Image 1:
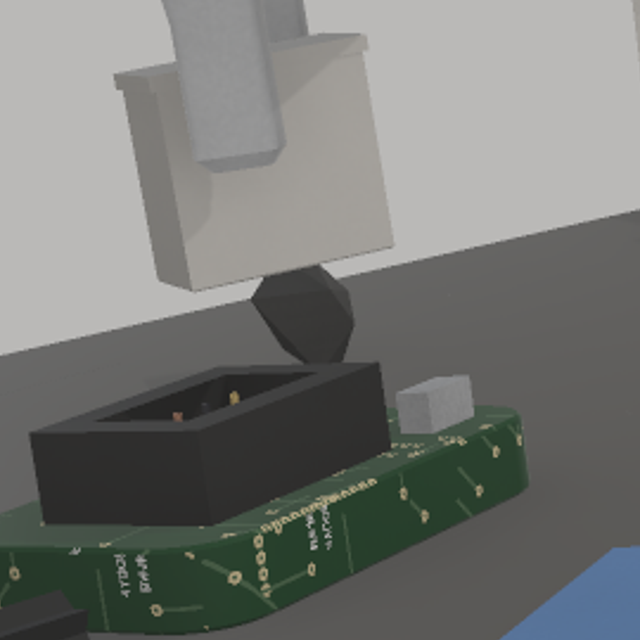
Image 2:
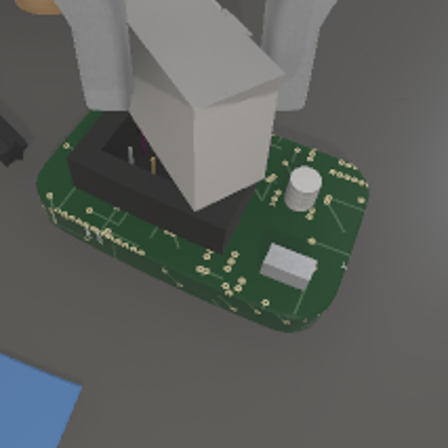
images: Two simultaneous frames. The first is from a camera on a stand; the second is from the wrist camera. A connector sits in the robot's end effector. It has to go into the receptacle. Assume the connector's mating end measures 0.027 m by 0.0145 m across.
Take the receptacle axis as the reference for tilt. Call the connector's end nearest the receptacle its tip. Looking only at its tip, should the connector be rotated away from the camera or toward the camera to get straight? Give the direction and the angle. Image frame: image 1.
Toward the camera, 2°
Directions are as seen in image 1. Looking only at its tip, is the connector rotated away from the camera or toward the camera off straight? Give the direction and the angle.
Away from the camera, 2°
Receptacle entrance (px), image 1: [208, 396]
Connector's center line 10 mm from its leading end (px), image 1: [262, 187]
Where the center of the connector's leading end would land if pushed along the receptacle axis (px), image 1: [292, 381]
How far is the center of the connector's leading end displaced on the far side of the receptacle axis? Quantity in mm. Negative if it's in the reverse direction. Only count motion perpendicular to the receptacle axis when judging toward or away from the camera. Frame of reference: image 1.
2.3
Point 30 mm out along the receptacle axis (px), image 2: [171, 50]
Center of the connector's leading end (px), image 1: [275, 265]
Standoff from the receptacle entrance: 15.0 mm
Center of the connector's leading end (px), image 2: [193, 144]
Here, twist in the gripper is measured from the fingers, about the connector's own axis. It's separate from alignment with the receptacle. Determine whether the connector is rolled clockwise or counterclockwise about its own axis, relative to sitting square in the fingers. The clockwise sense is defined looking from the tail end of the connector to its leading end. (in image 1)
Counterclockwise
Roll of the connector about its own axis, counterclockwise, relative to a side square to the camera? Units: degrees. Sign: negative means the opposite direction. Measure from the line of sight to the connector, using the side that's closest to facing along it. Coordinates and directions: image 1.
18
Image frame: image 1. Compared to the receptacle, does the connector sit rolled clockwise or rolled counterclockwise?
Clockwise
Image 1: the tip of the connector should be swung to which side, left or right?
left
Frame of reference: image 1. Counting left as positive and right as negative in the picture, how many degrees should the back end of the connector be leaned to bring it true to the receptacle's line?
-2°
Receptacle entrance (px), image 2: [170, 149]
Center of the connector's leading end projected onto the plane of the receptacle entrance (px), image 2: [190, 187]
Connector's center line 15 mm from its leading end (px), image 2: [192, 89]
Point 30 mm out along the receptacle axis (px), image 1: [172, 160]
